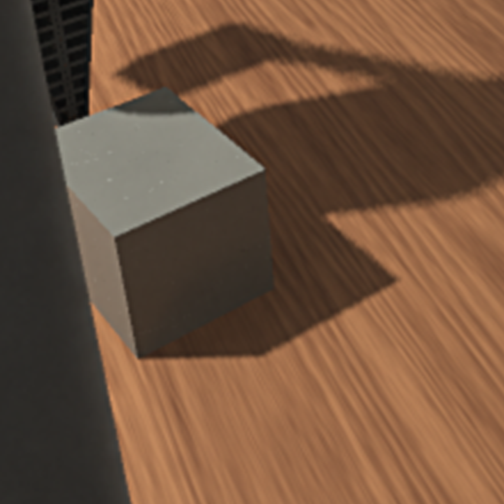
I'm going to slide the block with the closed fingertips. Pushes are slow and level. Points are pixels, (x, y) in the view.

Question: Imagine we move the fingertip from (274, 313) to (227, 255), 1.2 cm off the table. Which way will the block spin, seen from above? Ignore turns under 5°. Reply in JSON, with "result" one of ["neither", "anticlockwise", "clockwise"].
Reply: {"result": "anticlockwise"}
